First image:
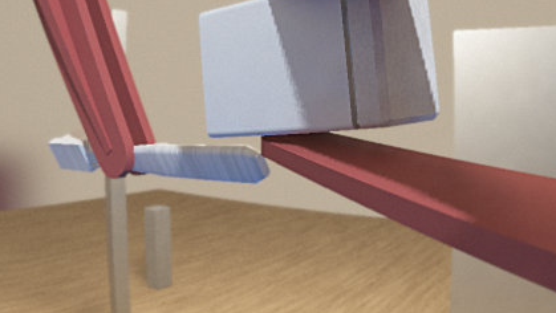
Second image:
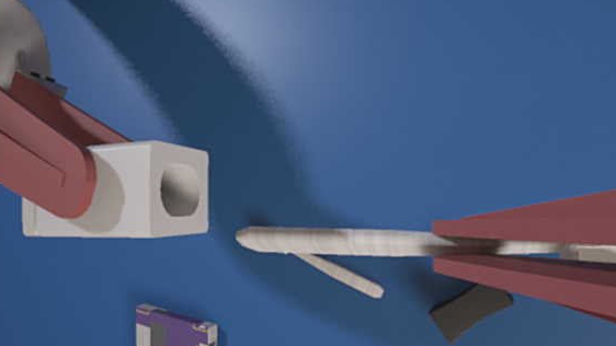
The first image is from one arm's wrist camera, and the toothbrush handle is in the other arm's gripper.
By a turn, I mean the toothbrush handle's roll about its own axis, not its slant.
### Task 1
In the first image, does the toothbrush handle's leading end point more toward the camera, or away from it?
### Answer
toward

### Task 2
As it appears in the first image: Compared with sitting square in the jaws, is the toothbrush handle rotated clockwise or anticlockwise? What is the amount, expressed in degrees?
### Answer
anticlockwise, 25°

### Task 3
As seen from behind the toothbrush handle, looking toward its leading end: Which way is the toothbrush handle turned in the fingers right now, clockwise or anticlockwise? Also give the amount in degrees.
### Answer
clockwise, 25°

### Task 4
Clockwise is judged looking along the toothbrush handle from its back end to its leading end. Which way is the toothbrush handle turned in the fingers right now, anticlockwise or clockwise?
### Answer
clockwise

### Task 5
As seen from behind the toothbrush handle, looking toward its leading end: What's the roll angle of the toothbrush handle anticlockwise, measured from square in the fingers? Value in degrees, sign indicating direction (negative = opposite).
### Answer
-25
